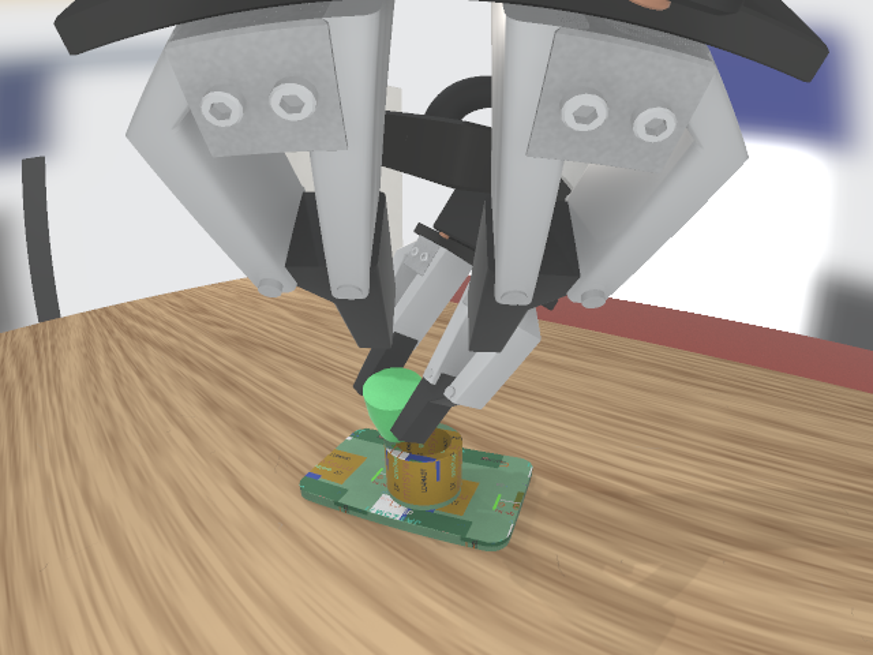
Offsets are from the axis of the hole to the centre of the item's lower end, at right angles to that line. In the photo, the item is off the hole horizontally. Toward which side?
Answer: The left side

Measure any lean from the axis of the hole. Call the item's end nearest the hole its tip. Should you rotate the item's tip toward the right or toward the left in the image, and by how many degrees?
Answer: Toward the left, 3°

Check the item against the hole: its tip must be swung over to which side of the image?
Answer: Left

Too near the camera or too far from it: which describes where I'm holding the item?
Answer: Too far from it.

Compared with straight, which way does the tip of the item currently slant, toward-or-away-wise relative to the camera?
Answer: Away from the camera

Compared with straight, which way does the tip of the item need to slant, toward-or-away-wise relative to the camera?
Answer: Toward the camera
